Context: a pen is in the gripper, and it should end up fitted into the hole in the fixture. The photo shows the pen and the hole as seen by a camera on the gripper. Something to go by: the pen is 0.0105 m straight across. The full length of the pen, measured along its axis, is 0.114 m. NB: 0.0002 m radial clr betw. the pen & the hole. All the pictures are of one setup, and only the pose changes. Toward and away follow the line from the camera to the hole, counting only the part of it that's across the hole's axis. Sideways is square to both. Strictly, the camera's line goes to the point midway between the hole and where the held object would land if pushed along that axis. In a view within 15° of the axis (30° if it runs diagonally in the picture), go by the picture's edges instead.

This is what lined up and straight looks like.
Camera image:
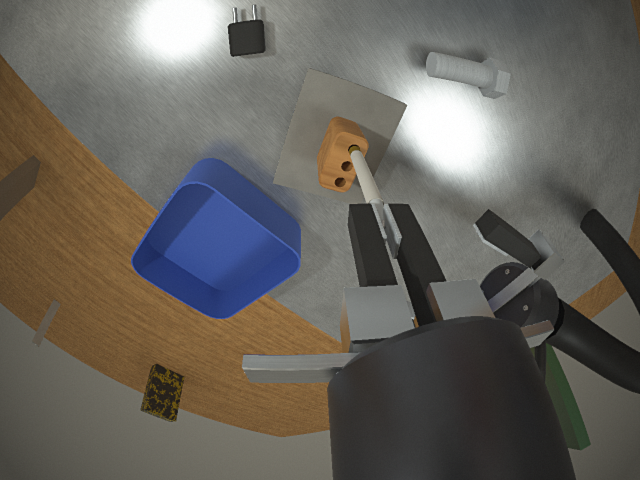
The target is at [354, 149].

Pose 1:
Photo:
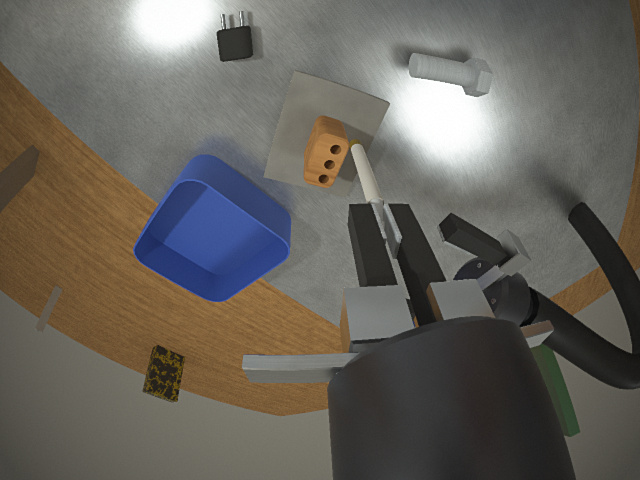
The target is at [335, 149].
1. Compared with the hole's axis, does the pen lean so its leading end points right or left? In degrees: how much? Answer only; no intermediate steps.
0°
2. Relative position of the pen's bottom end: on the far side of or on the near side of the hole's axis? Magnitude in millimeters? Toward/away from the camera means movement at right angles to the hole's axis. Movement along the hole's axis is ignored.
11.2 mm to the near side
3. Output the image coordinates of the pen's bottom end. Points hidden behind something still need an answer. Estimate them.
[355, 143]
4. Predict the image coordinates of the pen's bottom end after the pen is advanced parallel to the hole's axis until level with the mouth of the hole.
[351, 134]

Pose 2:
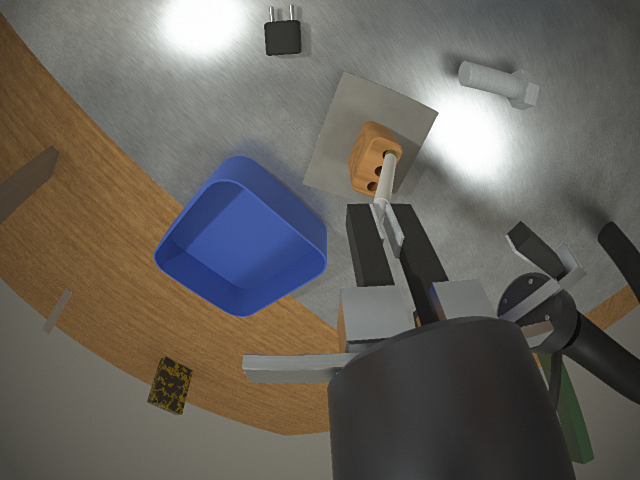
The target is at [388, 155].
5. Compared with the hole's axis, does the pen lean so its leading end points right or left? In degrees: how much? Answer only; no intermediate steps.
13° right
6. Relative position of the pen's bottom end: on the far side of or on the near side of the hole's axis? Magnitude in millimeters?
1.0 mm to the near side
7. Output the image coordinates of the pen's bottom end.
[391, 154]
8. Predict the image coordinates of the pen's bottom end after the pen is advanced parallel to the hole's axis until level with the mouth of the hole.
[390, 153]

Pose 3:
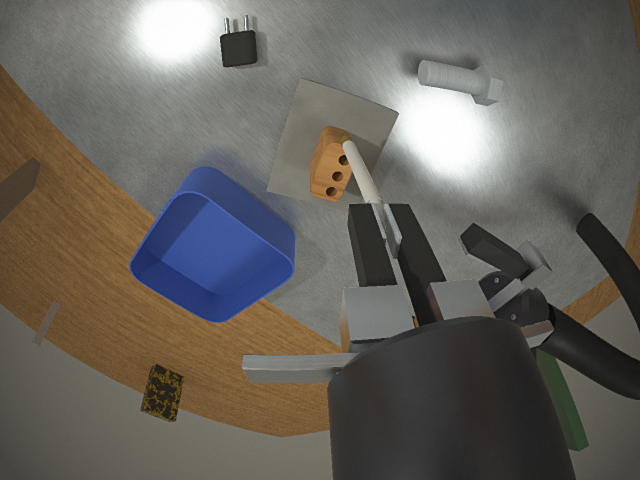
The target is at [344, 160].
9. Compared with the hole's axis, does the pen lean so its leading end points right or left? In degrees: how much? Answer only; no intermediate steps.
3° left
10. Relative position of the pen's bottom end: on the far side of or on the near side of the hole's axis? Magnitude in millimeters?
19.7 mm to the near side
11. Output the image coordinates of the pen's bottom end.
[345, 140]
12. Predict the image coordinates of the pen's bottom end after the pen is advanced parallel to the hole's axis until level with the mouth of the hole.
[345, 139]

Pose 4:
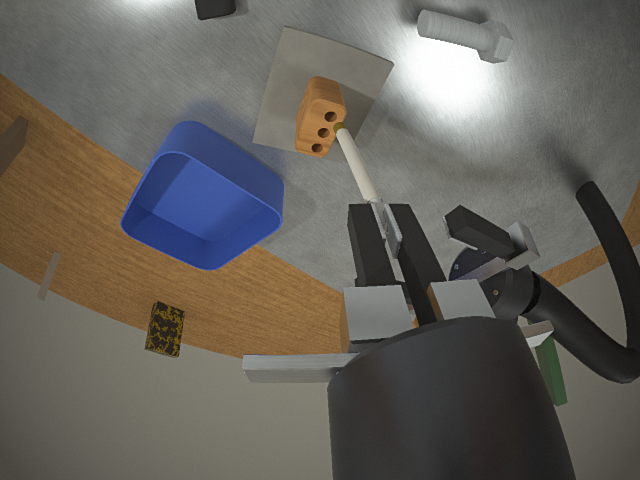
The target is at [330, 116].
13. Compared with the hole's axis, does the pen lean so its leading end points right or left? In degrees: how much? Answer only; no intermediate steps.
9° left
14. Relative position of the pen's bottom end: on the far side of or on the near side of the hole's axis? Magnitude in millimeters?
5.4 mm to the far side
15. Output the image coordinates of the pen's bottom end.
[338, 126]
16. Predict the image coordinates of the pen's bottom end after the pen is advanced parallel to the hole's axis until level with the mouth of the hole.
[337, 121]

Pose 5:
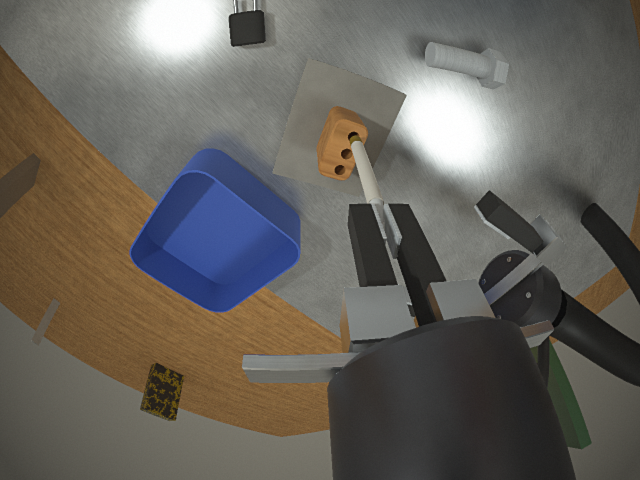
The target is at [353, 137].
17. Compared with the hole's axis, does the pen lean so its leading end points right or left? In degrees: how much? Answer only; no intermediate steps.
3° right
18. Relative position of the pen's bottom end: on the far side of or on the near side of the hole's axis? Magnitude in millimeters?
0.0 mm
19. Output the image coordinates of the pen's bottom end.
[355, 140]
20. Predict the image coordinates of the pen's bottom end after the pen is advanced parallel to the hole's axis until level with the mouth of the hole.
[353, 137]
